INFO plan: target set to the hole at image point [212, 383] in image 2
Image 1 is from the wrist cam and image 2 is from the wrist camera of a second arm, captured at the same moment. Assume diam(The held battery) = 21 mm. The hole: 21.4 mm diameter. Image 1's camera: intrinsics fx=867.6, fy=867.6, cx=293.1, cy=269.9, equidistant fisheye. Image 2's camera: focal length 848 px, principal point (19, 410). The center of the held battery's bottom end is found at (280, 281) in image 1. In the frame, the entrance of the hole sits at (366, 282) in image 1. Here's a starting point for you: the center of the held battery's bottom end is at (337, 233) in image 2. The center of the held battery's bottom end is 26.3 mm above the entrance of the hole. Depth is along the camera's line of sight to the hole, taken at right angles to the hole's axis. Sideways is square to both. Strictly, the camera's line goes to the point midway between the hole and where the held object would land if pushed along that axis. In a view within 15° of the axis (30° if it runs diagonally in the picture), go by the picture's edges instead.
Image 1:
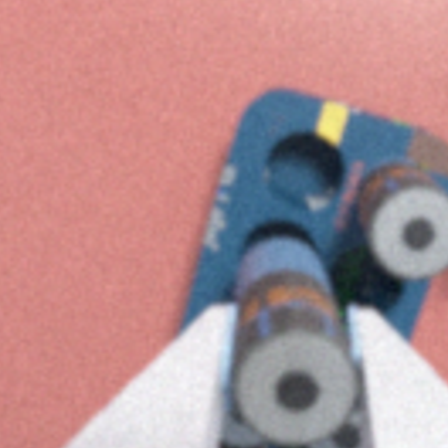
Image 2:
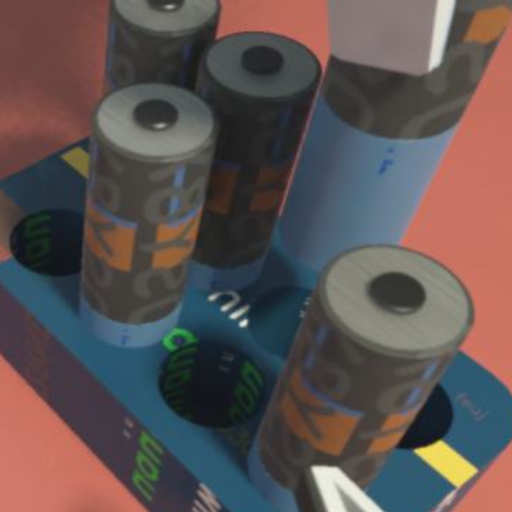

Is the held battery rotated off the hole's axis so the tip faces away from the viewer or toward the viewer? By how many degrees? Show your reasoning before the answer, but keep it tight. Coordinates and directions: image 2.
Tip at (337, 233)
30 mm back along its center line: (392, 93)
If it were straight, that would be at (395, 86)
The difference has a component of 6.6 px toward the viewer
At about 3.91 px/mm, that's 6.6 / 3.91 = 1.7 mm
Its back end leans asin(1.7 / 30) = 3° that way, so its tip points away from the viewer
Answer: away, 3°

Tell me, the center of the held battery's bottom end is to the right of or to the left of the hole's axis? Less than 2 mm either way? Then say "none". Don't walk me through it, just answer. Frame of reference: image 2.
right

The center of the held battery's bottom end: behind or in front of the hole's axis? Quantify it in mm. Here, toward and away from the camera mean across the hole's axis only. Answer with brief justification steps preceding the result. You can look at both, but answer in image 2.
Image 2: tip at (337, 233), hole at (212, 383)
Image 1: tip at (280, 281), hole at (366, 282)
Let g be the gap along the axis, d the offset away from image 2's camera, and s the offset to the right in image 2
s ≈ 12.7 mm
In image 2 it looks 31.7 mm out along the axis: 0.62 g + 0.79 d - 0.05 s = 31.7
In image 1 it looks -19.6 mm across the axis (right is positive): -1.0 d + 0.06 s = -19.6
Solving: g = 26.2 mm, d = 20.4 mm
Answer: behind, 20.4 mm
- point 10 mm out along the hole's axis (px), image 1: (369, 292)
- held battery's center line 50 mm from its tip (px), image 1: (290, 349)
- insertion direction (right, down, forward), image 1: [0.00, -0.25, 0.97]
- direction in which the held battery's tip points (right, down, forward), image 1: [-0.05, -0.24, 0.97]
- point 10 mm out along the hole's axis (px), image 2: (221, 351)
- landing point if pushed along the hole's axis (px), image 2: (299, 328)
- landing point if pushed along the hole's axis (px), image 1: (282, 255)
